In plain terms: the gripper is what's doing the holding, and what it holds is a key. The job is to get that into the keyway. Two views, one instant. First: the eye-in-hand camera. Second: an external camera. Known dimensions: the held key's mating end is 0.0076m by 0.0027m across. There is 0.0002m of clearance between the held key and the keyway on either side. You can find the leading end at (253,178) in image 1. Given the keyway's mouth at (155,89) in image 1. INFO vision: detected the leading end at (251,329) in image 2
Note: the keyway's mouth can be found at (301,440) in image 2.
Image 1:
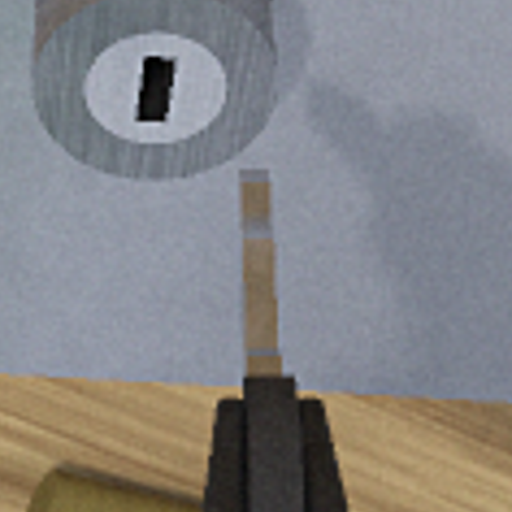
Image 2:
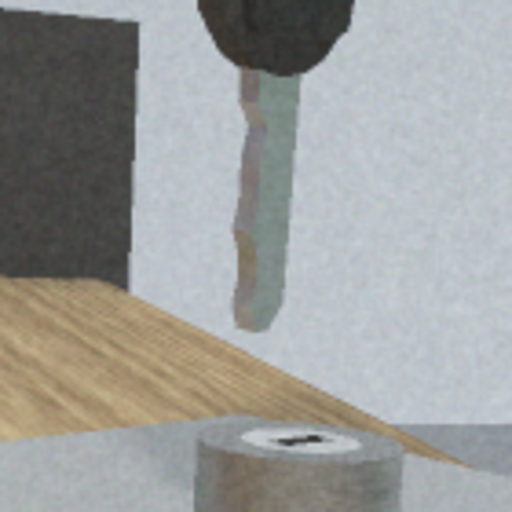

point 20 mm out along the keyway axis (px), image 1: (162,237)
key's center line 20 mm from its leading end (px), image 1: (260,337)
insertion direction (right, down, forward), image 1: [-0.03, -0.76, 0.65]
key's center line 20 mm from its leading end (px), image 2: (265,153)
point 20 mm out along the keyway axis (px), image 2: (312,264)
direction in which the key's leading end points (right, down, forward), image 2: [-0.11, 0.96, 0.27]
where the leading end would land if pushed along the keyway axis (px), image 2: (246,427)
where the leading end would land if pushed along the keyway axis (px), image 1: (246,97)
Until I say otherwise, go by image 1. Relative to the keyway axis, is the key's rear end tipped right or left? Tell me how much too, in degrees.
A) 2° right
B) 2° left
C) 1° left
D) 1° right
B
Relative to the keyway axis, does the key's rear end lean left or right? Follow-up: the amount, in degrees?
left, 2°
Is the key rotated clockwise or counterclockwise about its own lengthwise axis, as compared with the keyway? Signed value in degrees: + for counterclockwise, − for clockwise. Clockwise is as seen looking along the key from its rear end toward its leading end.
7
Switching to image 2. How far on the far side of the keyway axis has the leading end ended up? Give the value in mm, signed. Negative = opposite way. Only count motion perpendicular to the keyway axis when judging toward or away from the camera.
6
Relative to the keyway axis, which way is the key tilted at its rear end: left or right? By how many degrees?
right, 1°
